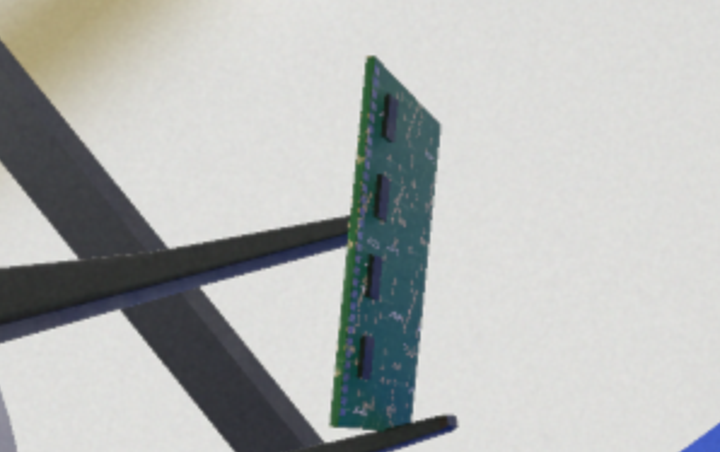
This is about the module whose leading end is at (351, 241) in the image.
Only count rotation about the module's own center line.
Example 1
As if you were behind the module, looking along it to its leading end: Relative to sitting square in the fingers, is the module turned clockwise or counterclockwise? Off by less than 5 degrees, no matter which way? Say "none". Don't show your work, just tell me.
Counterclockwise
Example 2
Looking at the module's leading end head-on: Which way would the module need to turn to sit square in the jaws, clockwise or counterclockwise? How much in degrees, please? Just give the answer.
19 degrees counterclockwise
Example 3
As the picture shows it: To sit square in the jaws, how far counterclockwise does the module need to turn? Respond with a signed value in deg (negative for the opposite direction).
19
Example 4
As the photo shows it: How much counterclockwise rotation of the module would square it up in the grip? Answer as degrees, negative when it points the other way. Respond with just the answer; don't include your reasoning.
19
